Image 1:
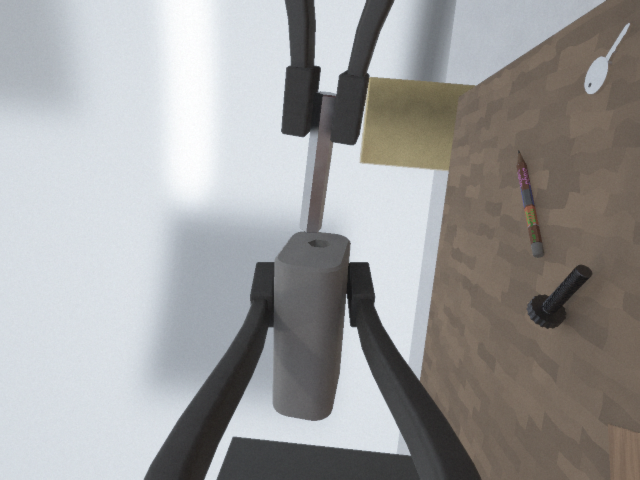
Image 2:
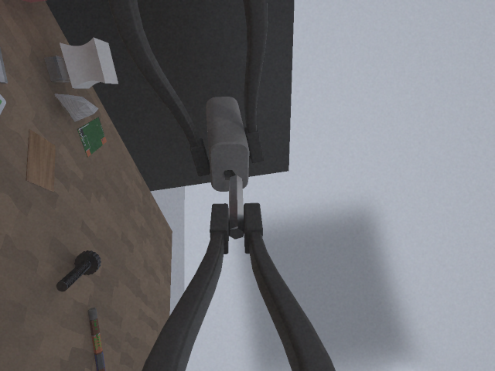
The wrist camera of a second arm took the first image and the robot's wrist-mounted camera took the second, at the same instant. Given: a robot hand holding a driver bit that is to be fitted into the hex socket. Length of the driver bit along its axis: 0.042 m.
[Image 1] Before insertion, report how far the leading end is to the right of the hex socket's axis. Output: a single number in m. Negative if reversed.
-0.0033
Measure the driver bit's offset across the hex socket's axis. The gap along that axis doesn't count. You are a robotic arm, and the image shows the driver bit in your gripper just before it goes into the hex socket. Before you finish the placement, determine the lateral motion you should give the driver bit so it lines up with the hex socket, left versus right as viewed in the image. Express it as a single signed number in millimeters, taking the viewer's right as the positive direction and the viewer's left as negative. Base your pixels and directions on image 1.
+3.3 mm
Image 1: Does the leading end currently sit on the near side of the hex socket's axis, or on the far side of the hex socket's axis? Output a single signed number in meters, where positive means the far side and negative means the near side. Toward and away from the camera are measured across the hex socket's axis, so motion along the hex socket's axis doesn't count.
0.0008
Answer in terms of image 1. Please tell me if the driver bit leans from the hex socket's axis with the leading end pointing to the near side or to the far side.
far side
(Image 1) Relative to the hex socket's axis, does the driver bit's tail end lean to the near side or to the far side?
near side
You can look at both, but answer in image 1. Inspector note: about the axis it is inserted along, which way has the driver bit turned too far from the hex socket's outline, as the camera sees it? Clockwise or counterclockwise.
counterclockwise
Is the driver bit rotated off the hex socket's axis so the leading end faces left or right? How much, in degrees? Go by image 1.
left, 4°
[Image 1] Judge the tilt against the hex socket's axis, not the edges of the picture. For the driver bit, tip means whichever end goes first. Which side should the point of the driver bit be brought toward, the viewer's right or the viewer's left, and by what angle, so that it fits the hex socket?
The viewer's right, 4°
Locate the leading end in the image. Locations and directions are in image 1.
[310, 229]
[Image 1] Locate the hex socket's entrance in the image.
[319, 243]
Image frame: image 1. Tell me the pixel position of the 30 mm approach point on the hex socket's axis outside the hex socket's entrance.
[324, 151]
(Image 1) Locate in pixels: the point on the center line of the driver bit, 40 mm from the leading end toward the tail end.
[326, 102]
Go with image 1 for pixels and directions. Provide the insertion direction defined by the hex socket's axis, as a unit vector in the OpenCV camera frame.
[-0.05, 0.94, 0.35]
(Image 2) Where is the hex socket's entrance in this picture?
[228, 175]
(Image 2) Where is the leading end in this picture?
[235, 180]
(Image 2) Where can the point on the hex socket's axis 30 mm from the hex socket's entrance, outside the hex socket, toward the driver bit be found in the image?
[234, 214]
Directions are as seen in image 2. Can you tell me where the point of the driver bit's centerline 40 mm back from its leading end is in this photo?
[236, 230]
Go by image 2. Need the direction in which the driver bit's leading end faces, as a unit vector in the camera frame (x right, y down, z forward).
[-0.02, -0.56, 0.83]
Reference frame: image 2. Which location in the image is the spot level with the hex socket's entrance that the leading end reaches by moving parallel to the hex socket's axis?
[234, 175]
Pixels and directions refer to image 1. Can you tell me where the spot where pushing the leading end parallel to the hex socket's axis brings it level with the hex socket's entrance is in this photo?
[309, 242]
